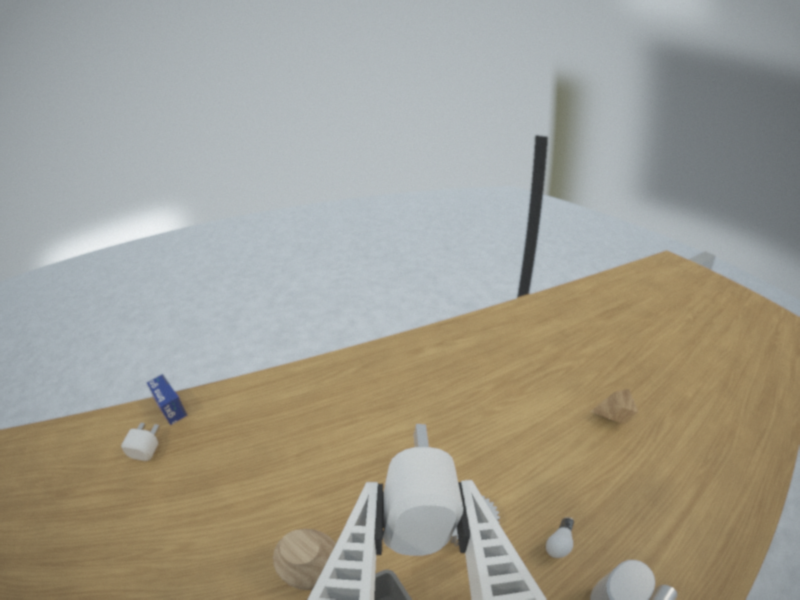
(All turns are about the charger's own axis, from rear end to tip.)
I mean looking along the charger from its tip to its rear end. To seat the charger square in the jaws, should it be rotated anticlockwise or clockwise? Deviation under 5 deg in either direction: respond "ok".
Clockwise
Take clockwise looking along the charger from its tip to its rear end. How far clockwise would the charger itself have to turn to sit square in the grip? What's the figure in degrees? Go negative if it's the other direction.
9
